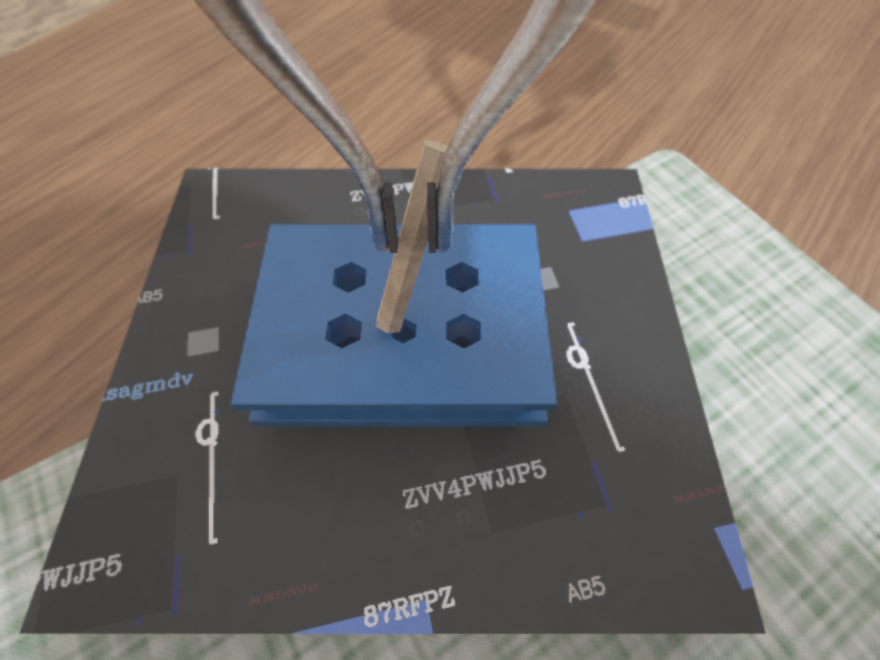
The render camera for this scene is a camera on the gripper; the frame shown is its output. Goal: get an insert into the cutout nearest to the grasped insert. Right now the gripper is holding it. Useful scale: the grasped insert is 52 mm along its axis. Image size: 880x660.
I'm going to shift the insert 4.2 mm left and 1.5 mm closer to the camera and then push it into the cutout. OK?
Not yet. That move goes the wrong way. Swing the insert's top 21 degrees left and 23 degrees closer to the camera, pivoting on its tip. Shift the insert 4.2 mm right and 1.5 mm closer to the camera. Then push it straight in.
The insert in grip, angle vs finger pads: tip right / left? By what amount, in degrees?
17 degrees left
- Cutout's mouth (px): [403, 330]
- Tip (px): [388, 325]
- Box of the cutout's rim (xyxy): [390, 319, 416, 342]
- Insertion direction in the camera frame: [0.00, 0.49, 0.87]
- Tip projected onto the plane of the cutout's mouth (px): [388, 328]
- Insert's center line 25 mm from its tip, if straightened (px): [378, 275]
